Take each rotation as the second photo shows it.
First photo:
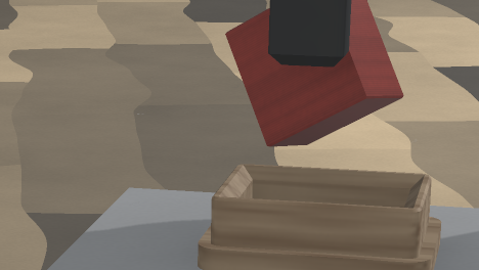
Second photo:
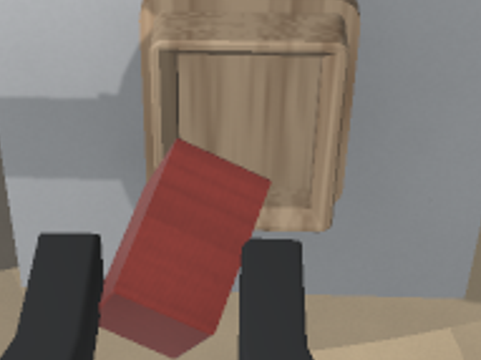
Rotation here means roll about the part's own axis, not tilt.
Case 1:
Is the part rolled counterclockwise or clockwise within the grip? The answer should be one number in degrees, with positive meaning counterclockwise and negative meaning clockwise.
-16.1
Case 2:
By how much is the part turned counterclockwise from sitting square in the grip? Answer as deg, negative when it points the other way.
-16.1
